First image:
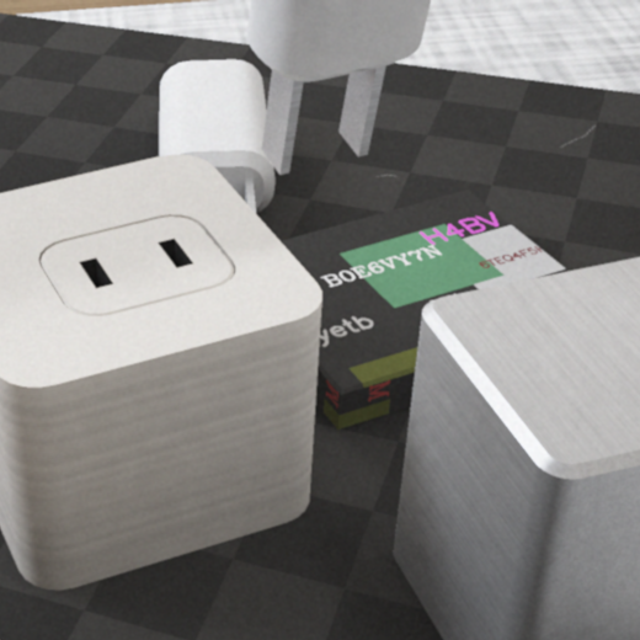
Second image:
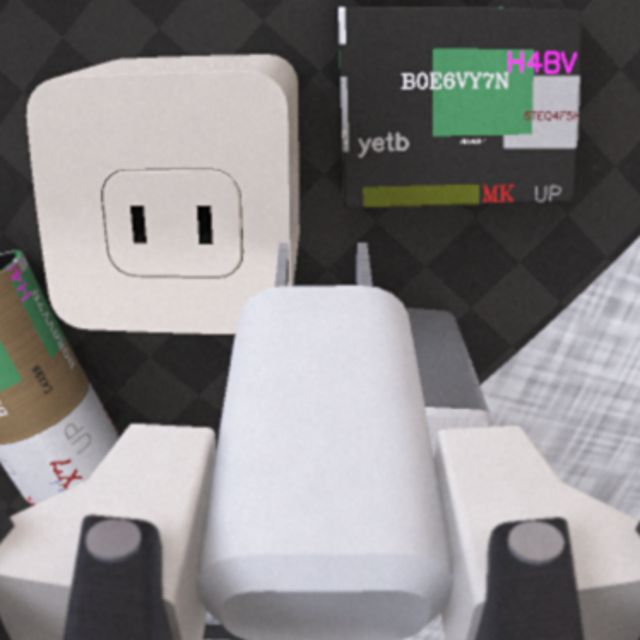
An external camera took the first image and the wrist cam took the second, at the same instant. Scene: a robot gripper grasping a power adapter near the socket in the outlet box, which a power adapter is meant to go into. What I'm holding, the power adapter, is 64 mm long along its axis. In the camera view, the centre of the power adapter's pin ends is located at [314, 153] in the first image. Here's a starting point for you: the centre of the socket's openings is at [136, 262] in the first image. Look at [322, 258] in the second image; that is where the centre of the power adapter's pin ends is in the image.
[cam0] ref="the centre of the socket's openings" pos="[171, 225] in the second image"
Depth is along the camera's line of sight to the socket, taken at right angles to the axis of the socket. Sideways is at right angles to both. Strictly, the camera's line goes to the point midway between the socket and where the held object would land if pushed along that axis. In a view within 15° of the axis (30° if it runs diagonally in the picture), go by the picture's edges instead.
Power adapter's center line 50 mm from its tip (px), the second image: [324, 505]
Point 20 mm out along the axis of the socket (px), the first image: [131, 144]

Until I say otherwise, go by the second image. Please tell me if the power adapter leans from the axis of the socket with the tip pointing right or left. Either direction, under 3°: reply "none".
Left

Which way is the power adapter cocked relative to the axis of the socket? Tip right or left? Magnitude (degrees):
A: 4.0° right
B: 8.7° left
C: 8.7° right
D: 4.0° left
D
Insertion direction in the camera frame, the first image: [0.06, 0.78, 0.62]
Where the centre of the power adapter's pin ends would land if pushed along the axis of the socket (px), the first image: [310, 224]
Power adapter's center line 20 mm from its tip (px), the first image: [334, 37]

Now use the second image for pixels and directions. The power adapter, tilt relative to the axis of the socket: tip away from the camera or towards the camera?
Towards

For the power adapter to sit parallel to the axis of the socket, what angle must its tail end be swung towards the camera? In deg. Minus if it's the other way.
8.9
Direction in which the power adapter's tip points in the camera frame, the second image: [0.01, -0.46, 0.89]
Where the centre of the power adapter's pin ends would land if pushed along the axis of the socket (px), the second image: [323, 233]
